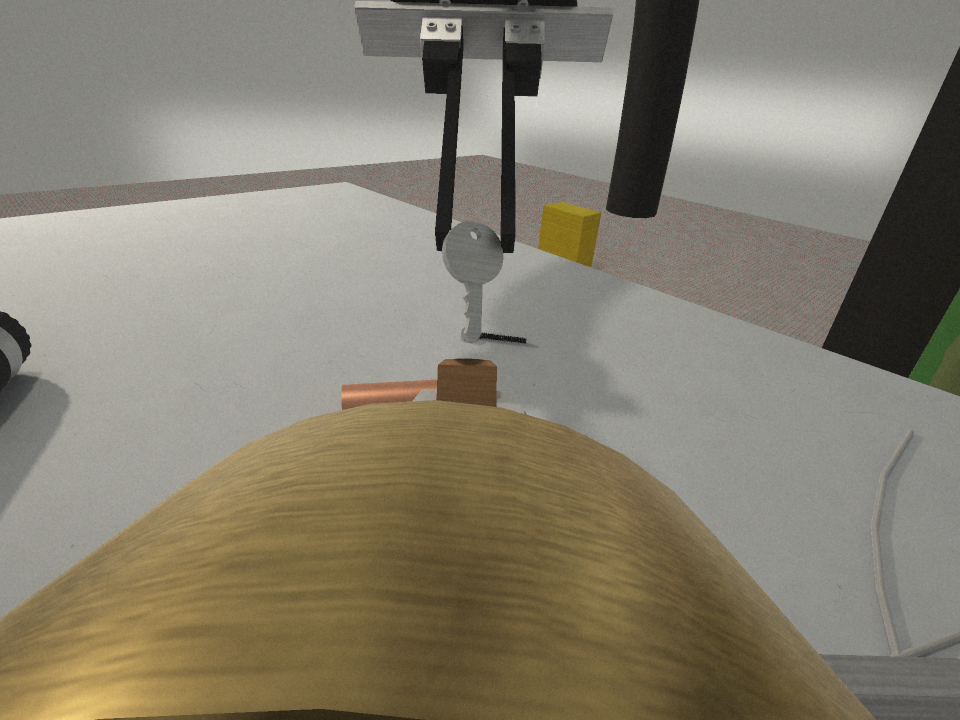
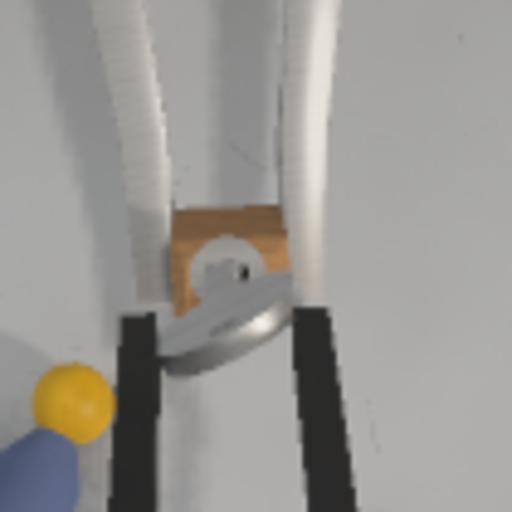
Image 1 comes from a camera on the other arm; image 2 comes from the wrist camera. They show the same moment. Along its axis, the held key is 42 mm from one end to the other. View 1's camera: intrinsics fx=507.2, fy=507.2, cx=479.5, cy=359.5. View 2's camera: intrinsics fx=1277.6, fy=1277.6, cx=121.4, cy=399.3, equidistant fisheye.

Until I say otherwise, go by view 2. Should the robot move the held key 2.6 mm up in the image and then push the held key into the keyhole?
Not yet. That move goes the wrong way. Roll the held key 25 degrees clockwise, as seen from its rear end. Move the held key 2.6 mm down in the image. Then push it straight in.
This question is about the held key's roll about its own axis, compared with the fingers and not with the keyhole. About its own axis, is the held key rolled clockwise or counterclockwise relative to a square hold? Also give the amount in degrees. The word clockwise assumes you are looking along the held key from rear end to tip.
Hard to tell from this view: somewhere between 2 degrees counterclockwise and 32 degrees counterclockwise. I'd look again from closer, or from another side.
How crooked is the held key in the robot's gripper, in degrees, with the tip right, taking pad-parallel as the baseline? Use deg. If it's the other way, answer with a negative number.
0
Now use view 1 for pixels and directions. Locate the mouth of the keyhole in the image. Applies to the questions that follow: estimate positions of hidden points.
[469, 360]
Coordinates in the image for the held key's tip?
[470, 342]
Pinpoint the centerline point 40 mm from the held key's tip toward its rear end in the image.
[474, 228]
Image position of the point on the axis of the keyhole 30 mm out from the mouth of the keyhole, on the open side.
[471, 275]
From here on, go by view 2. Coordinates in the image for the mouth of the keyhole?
[227, 274]
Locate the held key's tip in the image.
[225, 267]
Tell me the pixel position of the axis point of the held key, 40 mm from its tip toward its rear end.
[229, 343]
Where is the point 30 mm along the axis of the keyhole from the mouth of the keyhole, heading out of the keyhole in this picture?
[230, 327]
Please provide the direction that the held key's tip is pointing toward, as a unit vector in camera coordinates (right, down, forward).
[0.06, -0.34, 0.94]
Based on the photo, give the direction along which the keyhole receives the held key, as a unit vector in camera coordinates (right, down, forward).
[0.06, -0.34, 0.94]
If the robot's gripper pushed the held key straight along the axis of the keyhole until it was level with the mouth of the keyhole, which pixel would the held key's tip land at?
[225, 258]
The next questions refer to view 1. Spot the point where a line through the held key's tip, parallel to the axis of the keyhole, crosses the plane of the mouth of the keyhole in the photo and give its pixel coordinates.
[470, 359]
